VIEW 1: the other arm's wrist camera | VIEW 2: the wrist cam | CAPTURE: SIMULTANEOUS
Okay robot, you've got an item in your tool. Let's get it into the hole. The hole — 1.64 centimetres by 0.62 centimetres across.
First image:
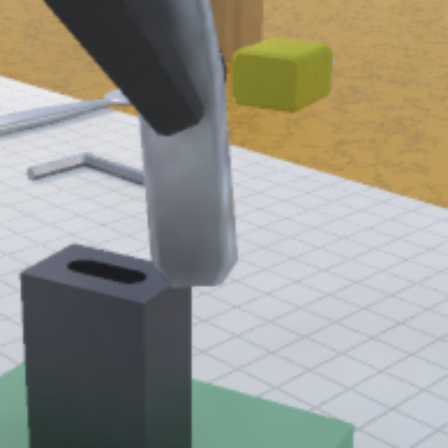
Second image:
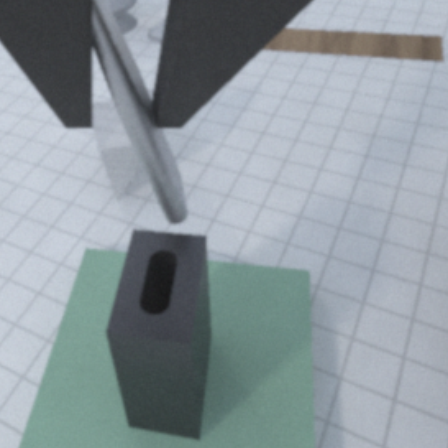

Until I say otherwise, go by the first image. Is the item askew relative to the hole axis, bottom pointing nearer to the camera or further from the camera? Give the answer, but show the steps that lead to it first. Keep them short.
If it were straight, the item would be seen about 66° from end-on
It's seen about 79° from end-on
Its top leans 79 - 66 = 13° further from the camera, so its bottom points nearer to the camera
So: Nearer

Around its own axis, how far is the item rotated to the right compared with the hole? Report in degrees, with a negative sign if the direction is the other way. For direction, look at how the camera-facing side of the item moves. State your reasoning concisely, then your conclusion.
Across its bottom, its midline runs from [171, 285] to [222, 284]
Matched to the hole, that would run from [173, 284] to [219, 285]
So it's rolled about 15° to the right
So: 15

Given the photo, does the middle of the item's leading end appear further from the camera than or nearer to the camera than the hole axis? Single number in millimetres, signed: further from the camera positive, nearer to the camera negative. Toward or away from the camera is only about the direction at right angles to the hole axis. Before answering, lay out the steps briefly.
The first image: bottom at [196, 284], hole at [106, 271]
The second image: bottom at [177, 205], hole at [159, 280]
Let g be the gap along the axis, d the offset away from the first image's camera, and s the offset to the right in the first image
s ≈ 16.0 mm
In the first image it looks -2.9 mm out along the axis: 0.92 g + 0.4 d - 0.02 s = -2.9
In the second image it looks 6.5 mm across the axis (right is positive): -0.96 d - 0.28 s = 6.5
Solving: g = 2.2 mm, d = -11.4 mm
So: -11.4
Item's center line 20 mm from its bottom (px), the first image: [187, 170]
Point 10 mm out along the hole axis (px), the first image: [105, 220]
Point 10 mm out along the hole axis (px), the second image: [154, 248]
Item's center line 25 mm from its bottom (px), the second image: [147, 134]
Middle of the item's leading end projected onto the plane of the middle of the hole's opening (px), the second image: [178, 212]
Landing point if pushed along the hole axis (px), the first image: [196, 296]
